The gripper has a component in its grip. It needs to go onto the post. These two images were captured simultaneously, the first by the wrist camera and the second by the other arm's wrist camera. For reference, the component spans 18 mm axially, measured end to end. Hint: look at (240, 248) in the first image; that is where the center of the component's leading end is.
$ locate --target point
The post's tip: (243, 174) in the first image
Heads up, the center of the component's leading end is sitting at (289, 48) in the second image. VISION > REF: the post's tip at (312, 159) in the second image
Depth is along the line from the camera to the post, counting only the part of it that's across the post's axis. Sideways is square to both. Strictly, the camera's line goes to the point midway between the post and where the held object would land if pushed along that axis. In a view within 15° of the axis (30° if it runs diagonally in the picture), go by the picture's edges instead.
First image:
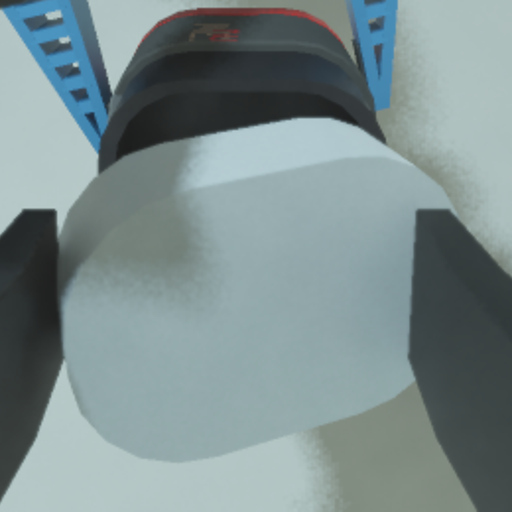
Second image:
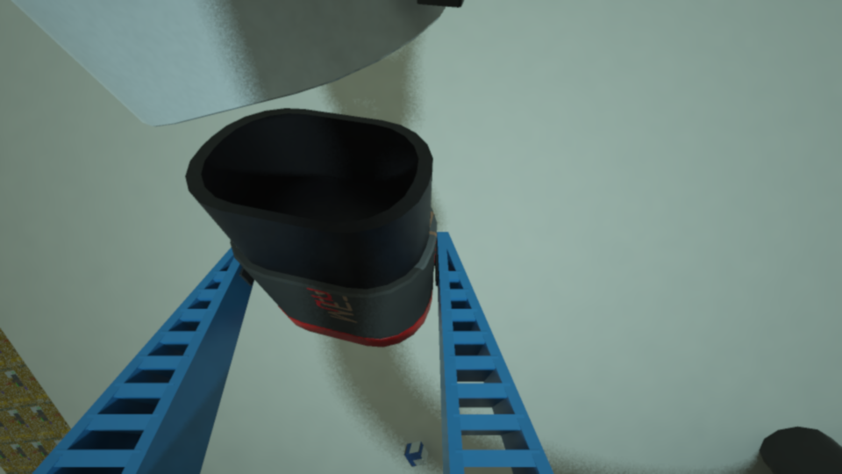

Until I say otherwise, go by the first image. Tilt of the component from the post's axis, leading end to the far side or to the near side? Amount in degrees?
1° to the far side
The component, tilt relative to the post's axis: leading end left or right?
Left
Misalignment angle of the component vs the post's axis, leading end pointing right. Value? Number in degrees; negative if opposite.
-17
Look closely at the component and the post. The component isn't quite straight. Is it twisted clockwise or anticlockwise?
anticlockwise
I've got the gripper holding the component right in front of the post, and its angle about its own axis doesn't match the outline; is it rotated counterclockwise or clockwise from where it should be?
It's rotated 5° counterclockwise from where it should be.
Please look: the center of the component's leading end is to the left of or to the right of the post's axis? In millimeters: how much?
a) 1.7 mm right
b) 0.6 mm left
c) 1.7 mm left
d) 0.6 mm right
b
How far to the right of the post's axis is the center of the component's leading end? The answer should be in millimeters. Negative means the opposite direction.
-0.6
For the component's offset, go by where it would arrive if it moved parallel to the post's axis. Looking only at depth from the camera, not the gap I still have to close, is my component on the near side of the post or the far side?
It's on the far side.
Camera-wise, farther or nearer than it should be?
Farther
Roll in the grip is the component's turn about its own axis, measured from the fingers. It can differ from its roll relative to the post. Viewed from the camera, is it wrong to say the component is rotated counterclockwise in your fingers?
No
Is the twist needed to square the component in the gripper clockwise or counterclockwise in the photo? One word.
clockwise
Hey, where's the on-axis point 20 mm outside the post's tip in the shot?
(244, 224)
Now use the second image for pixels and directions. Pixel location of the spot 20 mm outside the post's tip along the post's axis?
(277, 63)
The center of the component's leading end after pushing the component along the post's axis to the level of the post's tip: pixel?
(321, 149)
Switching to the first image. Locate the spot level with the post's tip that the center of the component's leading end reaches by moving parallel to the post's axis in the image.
(240, 193)
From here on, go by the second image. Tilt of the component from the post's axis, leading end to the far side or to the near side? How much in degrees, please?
10° to the near side
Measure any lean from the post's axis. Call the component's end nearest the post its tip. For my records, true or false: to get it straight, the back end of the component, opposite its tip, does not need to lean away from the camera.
True
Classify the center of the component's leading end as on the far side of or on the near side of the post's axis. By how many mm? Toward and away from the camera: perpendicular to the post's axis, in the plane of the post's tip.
2.7 mm to the far side
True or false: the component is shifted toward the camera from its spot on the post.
False
